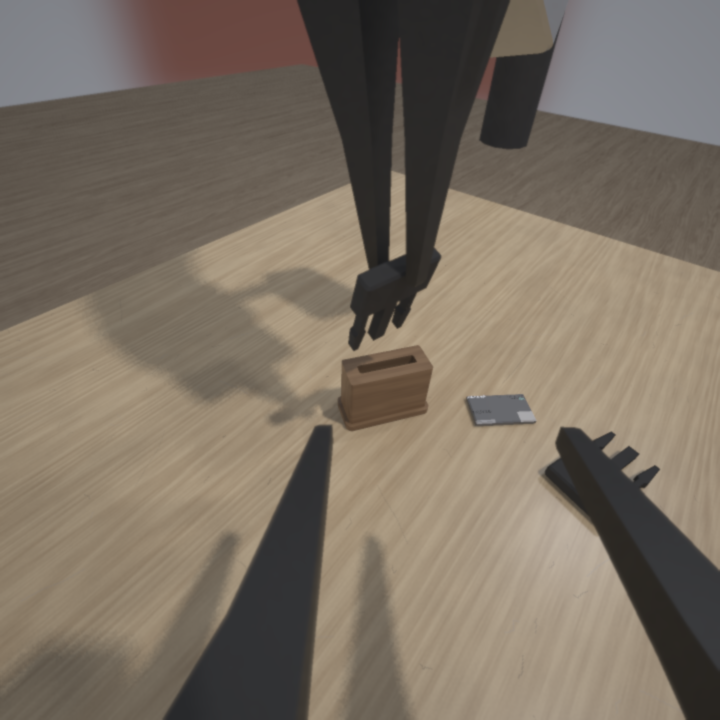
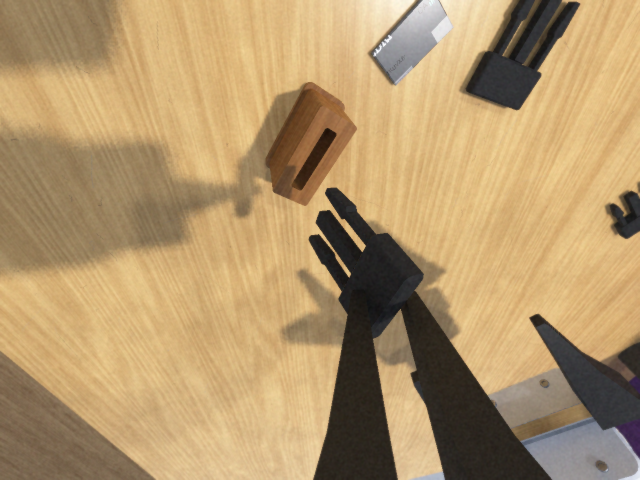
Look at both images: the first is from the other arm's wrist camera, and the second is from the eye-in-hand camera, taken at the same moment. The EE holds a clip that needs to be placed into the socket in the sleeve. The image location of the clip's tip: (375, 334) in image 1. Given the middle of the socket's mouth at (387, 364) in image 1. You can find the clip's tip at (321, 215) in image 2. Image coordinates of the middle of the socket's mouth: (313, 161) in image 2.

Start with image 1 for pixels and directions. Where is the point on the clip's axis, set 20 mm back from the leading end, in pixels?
(384, 309)

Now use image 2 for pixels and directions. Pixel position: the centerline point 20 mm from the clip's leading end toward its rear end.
(347, 250)

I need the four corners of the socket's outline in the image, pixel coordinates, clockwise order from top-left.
(326, 127), (337, 133), (301, 191), (290, 186)

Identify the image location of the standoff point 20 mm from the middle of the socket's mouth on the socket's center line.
(321, 182)

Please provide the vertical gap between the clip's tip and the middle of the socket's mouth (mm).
26.1

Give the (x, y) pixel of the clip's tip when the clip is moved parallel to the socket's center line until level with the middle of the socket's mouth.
(311, 184)

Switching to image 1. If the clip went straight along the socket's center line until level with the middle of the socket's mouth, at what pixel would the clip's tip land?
(372, 375)

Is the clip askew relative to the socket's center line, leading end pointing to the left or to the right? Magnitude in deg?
9° left

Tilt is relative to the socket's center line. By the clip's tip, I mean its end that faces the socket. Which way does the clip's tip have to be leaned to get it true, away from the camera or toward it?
Toward

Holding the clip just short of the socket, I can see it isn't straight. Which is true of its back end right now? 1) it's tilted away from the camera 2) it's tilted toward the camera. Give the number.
2

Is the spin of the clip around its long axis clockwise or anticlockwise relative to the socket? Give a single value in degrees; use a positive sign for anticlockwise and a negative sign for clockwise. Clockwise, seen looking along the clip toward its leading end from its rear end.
18

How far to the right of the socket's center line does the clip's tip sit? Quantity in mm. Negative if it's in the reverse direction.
-7.0

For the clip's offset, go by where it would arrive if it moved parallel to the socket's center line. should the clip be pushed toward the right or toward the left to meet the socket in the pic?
toward the right

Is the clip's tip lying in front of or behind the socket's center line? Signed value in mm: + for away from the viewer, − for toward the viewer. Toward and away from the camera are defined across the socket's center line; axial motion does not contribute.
-9.2

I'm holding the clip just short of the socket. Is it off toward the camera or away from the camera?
It's off toward the camera.

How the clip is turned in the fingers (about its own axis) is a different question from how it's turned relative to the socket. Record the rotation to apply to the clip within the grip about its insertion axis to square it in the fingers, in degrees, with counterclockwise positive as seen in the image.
+19°

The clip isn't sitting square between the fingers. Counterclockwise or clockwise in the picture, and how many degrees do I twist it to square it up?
Counterclockwise, 19°

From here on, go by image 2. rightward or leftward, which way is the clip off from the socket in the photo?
leftward

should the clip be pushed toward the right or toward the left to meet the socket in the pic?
toward the right
